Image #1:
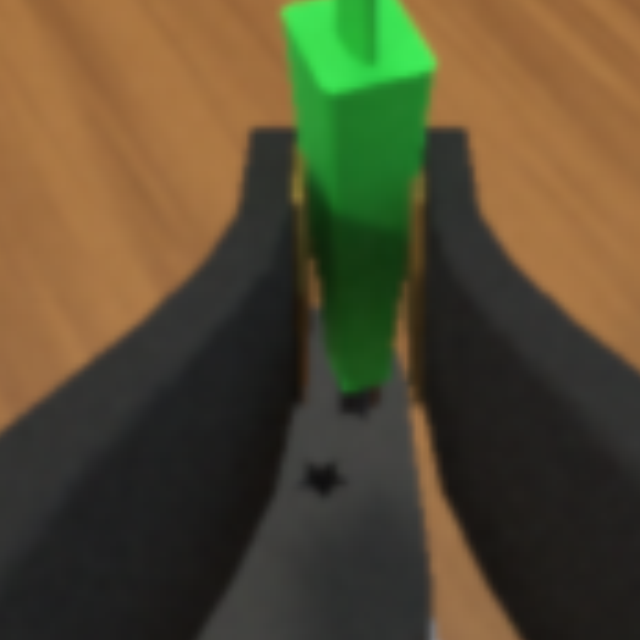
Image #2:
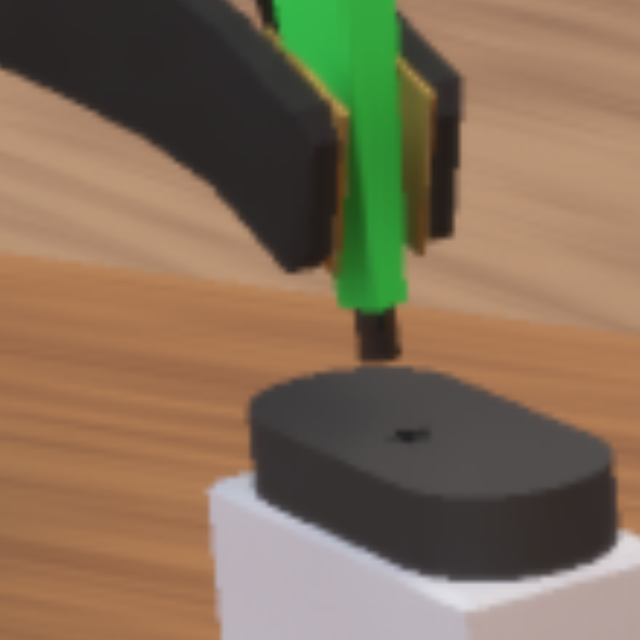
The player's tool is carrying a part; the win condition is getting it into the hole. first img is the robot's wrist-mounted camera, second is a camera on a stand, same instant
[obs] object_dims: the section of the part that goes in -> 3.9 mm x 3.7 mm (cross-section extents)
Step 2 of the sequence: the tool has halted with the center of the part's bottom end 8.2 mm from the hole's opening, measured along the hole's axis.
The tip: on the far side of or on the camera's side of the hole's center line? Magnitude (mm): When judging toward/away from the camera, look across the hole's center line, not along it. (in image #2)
camera's side, 2.7 mm
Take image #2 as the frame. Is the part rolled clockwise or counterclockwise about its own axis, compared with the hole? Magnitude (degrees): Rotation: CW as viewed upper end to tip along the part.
Hard to tell from this view: probably between 7 degrees counterclockwise and 43 degrees counterclockwise. A closer look or another angle would help.
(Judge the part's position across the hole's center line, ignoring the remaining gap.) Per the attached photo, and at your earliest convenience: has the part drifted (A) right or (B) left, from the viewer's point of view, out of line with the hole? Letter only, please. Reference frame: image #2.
B
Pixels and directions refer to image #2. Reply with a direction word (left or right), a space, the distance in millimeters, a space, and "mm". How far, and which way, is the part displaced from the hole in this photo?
left 2.3 mm
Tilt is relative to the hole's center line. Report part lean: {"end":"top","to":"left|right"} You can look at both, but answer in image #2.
{"end":"top","to":"left"}
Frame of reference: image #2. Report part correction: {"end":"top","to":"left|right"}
{"end":"top","to":"right"}
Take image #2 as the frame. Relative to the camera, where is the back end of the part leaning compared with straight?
Away from the camera
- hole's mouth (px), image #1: [322, 478]
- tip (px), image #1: [357, 404]
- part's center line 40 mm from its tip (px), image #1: [357, 43]
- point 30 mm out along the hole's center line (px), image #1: [312, 228]
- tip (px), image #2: [379, 359]
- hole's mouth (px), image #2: [410, 435]
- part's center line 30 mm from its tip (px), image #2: [339, 36]
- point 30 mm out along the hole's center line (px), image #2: [383, 117]
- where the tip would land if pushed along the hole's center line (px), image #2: [386, 446]
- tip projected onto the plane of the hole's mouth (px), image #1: [358, 466]
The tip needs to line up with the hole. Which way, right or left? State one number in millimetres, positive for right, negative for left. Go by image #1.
-3.2
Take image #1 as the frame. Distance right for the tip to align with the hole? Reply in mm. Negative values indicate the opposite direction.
-3.2
